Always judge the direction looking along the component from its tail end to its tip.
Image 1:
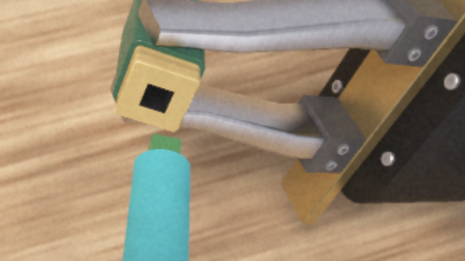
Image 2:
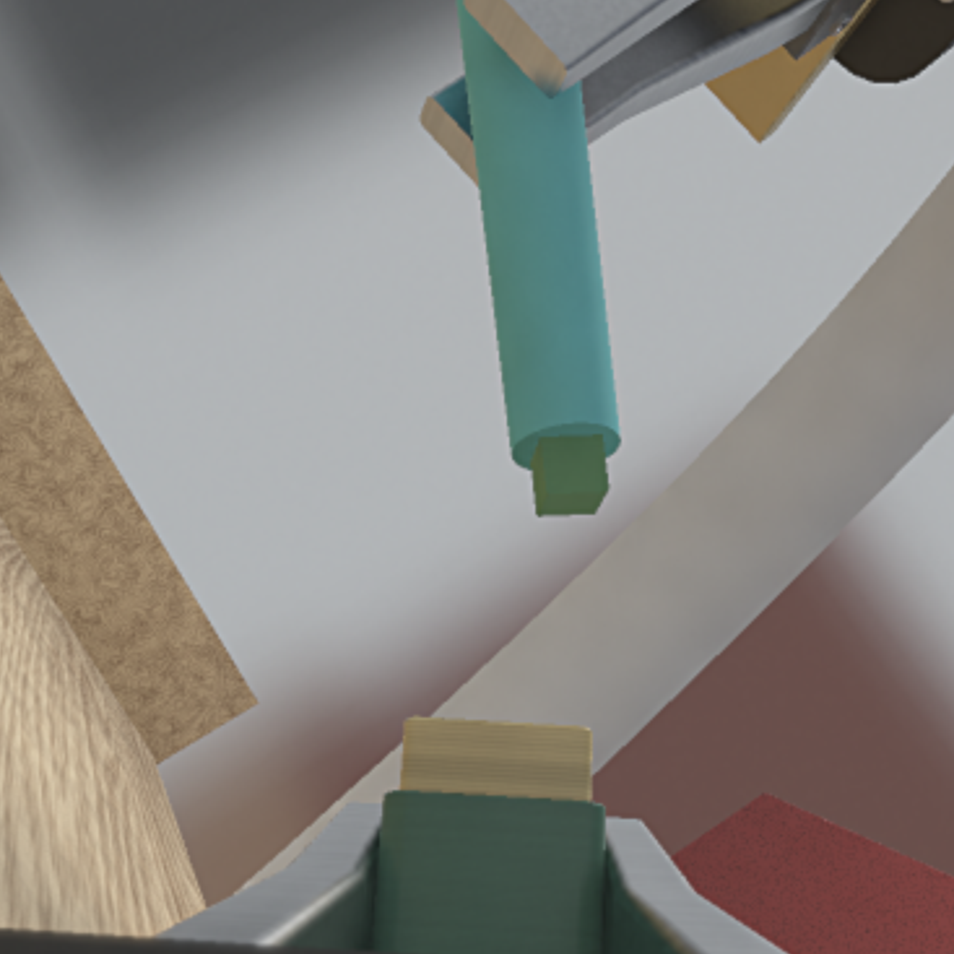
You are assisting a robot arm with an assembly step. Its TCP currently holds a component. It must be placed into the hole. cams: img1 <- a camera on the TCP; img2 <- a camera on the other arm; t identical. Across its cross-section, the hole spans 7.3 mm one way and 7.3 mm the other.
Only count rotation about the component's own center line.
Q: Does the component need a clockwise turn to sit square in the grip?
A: no
